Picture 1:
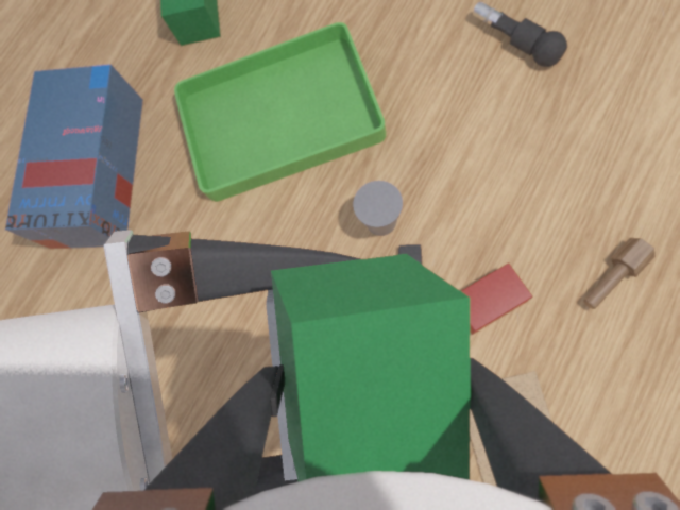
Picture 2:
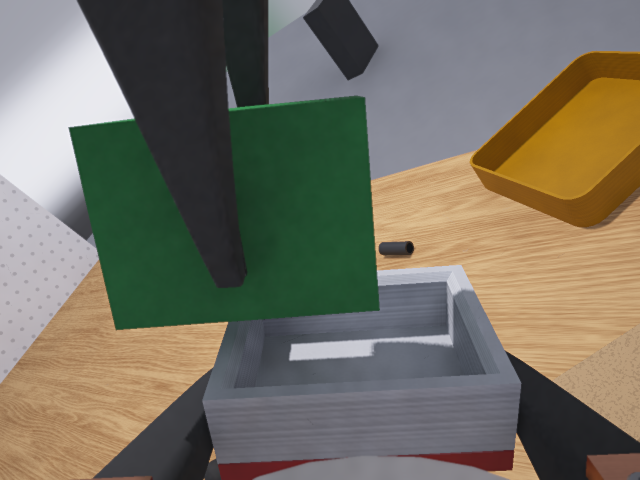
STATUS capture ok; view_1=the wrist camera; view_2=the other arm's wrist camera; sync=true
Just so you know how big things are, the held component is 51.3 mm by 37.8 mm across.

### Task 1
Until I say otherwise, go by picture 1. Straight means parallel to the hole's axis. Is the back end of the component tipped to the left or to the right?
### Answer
right
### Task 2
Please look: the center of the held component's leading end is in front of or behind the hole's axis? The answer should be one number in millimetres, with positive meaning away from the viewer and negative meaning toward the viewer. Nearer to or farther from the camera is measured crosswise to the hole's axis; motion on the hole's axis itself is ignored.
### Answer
-20.7
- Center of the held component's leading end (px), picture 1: [346, 348]
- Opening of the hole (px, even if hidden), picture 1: [352, 389]
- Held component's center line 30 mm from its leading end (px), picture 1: [377, 401]
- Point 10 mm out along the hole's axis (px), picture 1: [356, 406]
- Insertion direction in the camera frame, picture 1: [-0.09, -0.26, 0.96]
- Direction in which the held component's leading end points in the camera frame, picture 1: [-0.23, -0.24, 0.94]
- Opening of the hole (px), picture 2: [353, 321]
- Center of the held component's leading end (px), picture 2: [260, 284]
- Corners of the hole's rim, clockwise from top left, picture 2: [257, 287], [446, 274], [487, 367], [231, 381]
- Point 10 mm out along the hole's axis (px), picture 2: [351, 285]
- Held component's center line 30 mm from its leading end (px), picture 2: [241, 151]
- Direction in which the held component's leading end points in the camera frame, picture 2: [0.10, 0.95, 0.28]
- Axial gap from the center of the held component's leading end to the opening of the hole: 13.0 mm
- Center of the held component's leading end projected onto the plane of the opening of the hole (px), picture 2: [267, 331]
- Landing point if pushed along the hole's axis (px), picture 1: [342, 330]
